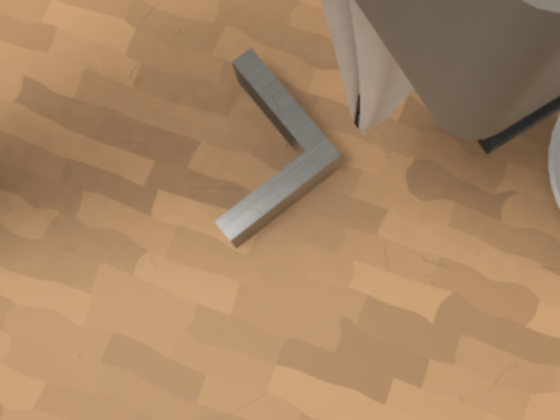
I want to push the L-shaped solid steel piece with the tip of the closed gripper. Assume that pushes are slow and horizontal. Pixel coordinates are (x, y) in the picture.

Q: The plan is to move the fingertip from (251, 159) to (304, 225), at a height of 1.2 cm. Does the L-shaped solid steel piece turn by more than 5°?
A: Yes.
